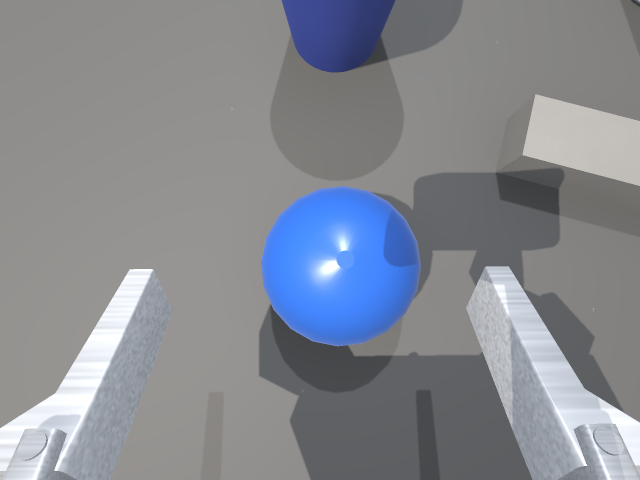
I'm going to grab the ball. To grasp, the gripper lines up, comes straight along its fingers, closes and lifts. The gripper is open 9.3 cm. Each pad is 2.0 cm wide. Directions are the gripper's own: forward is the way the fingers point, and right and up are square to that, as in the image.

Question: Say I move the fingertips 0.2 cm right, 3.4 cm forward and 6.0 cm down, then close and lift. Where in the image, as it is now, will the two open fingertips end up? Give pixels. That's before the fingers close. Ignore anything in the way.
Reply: (229, 314) and (419, 312)

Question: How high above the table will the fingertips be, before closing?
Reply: 1.3 cm

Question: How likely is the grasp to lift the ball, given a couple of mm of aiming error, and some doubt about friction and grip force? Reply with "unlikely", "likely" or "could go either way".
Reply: unlikely

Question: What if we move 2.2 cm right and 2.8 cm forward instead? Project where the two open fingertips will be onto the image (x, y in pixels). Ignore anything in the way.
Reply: (251, 229) and (511, 227)

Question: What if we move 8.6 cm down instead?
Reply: (220, 409) and (420, 407)
